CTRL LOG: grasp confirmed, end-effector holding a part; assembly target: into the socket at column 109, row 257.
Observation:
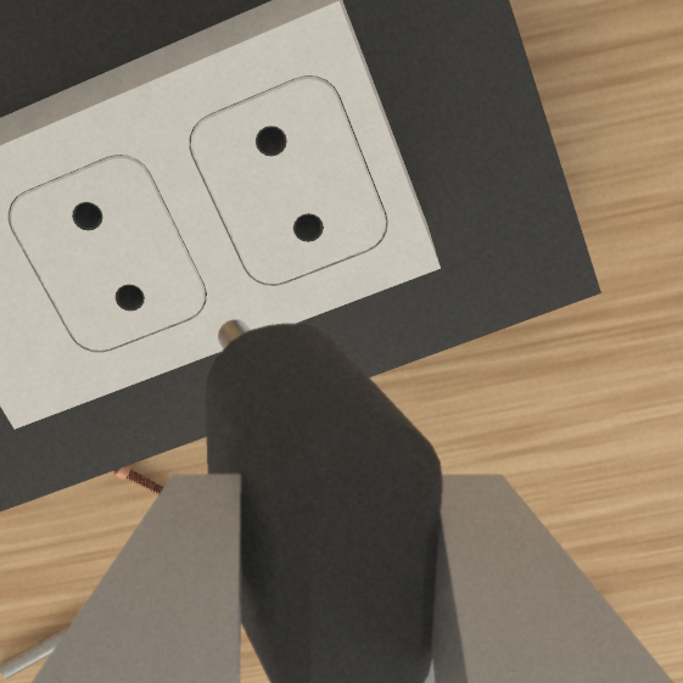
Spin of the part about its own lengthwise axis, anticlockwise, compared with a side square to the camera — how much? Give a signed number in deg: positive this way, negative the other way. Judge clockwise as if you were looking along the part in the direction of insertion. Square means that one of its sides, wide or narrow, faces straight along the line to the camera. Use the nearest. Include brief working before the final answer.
Across its tip, its midline runs from [219, 402] to [249, 398]
Square to the camera, that would run from [221, 408] to [247, 391]
So it's rolled about 29° clockwise
Final answer: -29
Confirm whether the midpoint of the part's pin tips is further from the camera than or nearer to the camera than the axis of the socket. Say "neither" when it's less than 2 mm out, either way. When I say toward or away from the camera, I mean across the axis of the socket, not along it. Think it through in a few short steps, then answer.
Tip at [234, 400], socket at [109, 257]
Gap along the axis ≈ 86.6 mm
Pushed straight in, it lands at [241, 177]
Its miss has a component of 101.1 px nearer to the camera
Scale that way ≈ 4.8 px/mm
Offset = 101.1 / 4.8 = 21.1 mm
Final answer: Nearer
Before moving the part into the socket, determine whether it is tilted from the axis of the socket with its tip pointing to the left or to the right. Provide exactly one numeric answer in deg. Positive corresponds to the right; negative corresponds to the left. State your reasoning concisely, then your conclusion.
Tip at [234, 400]
50 mm back along its center line: [367, 599]
If it were straight, that would be at [226, 648]
The difference has a component of 129.9 px to the right
At about 9.95 px/mm, that's 129.9 / 9.95 = 13.1 mm
Its back end leans asin(13.1 / 50) = 15° that way, so its tip points to the left
Final answer: -15
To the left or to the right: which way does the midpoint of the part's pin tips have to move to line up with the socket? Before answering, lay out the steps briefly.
Tip at [234, 400], socket at [109, 257]
Gap along the axis ≈ 86.6 mm
Pushed straight in, it lands at [241, 177]
Its miss has a component of 118.8 px to the right
Scale that way ≈ 5.14 px/mm
Offset = 118.8 / 5.14 = 23.1 mm
Final answer: Left
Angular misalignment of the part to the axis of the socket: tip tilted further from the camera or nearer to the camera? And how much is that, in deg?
8° further
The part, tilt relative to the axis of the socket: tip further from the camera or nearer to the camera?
Further
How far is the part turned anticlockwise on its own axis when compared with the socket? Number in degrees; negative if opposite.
-23
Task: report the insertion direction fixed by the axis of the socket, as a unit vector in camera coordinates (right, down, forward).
[0.00, -0.50, 0.86]
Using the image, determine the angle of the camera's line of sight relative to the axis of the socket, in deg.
24
